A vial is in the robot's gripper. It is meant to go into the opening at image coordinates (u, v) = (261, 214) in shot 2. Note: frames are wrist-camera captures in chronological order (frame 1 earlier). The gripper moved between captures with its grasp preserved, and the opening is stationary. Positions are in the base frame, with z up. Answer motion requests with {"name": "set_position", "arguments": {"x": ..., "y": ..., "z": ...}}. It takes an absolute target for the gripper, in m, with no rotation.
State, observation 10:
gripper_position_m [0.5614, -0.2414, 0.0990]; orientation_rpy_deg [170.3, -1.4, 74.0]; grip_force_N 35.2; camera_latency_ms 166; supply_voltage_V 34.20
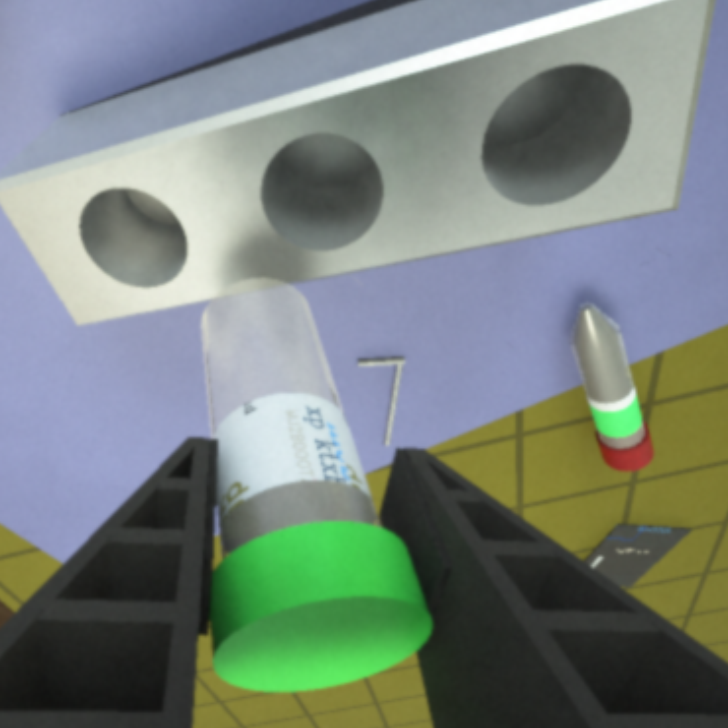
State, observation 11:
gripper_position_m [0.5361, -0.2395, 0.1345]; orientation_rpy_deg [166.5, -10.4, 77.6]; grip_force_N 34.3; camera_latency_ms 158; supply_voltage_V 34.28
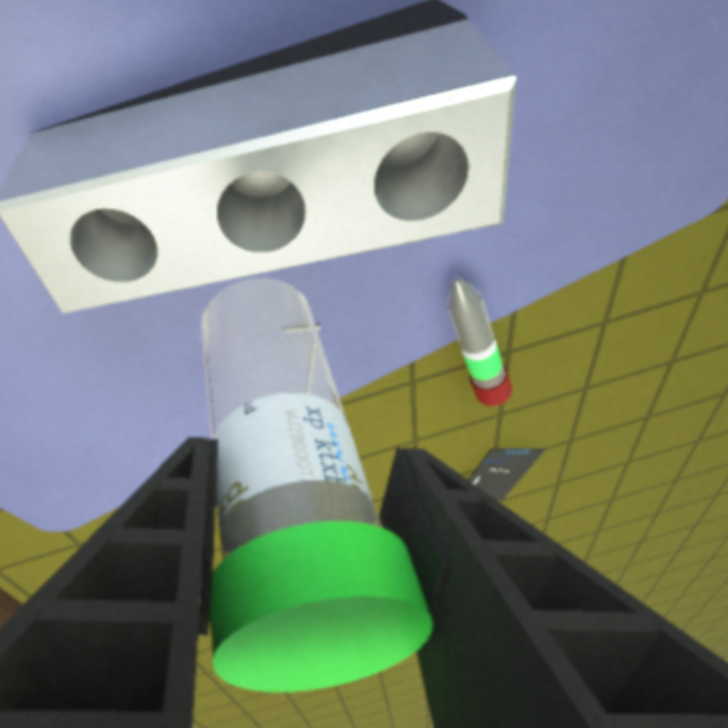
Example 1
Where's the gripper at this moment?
[0.5361, -0.2395, 0.1345]
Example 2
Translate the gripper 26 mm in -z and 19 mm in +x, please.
{"name": "set_position", "arguments": {"x": 0.5551, "y": -0.2395, "z": 0.1085}}
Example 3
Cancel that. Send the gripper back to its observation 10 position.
{"name": "set_position", "arguments": {"x": 0.5614, "y": -0.2414, "z": 0.0990}}
